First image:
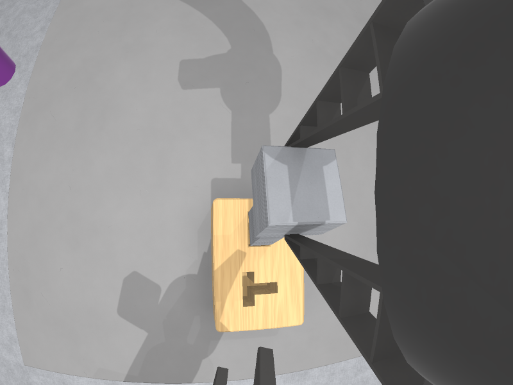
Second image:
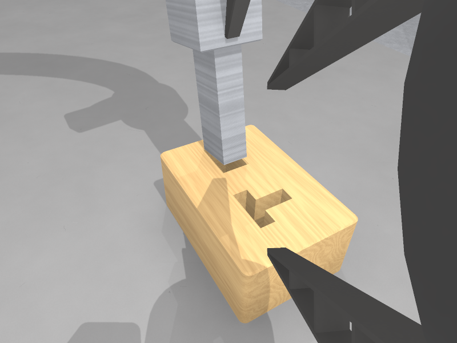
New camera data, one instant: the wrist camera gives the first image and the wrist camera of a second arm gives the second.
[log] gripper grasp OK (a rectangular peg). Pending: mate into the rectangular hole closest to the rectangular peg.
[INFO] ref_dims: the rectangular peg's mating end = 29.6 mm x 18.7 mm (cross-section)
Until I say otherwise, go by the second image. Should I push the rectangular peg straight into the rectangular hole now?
No. Tilt the rectangular peg's tail end 4.9 degrees to the right and 9.0 degrees nearer to the camera, pivoting on its tip. Then push it straight in.
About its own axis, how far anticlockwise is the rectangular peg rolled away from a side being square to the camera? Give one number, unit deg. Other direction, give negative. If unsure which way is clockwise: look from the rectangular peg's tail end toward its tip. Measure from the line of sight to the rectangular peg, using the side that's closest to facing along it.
27.8
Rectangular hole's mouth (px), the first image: (259,228)
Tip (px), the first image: (259,228)
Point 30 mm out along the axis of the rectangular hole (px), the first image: (266,228)
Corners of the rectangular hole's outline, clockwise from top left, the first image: (248,212), (269,212), (270,245), (248,246)
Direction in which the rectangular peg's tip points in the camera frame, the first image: [-0.19, 0.32, 0.93]
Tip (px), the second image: (224,152)
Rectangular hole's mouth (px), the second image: (225,156)
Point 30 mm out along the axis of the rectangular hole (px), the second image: (225,121)
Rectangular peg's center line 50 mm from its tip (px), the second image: (219,86)
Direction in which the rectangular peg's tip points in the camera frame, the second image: [0.07, 0.85, 0.51]
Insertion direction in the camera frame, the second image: [-0.02, 0.77, 0.64]
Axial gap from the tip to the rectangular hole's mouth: 0.28 cm
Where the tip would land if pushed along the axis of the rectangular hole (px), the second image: (224,155)
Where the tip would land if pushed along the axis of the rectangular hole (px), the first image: (259,228)
